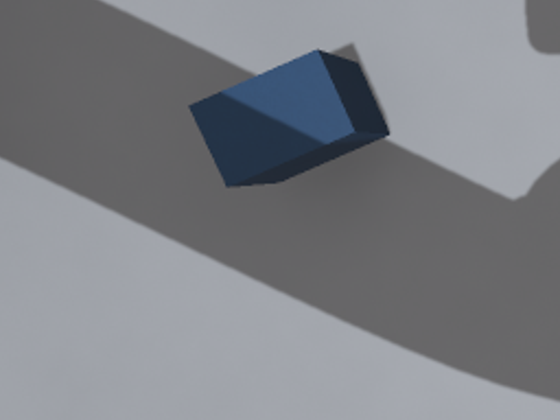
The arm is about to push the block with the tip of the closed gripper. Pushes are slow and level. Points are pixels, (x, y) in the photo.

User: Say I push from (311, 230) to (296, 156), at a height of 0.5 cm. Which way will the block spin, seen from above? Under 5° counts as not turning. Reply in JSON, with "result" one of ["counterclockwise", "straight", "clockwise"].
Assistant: {"result": "clockwise"}
